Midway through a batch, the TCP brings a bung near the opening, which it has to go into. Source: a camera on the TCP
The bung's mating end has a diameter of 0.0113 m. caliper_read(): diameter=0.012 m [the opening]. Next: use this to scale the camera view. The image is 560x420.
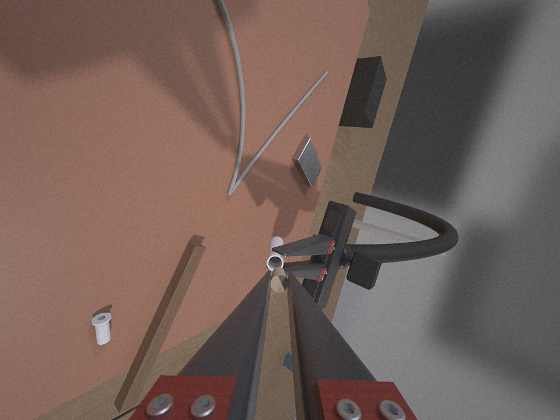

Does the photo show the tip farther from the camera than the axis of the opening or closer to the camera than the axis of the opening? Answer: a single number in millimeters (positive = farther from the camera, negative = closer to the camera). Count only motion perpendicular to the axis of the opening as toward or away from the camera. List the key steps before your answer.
Tip at (278, 272), opening at (275, 263)
Gap along the axis ≈ 17.3 mm
Pushed straight in, it lands at (278, 266)
Its miss has a component of 3.4 px farther from the camera
Scale that way ≈ 1.15 px/mm
Offset = 3.4 / 1.15 = 3.0 mm
Final answer: 3.0

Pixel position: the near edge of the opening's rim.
(275, 256)

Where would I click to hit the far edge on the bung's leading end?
(278, 279)

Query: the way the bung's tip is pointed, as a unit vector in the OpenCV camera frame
[-0.03, 0.00, 1.00]
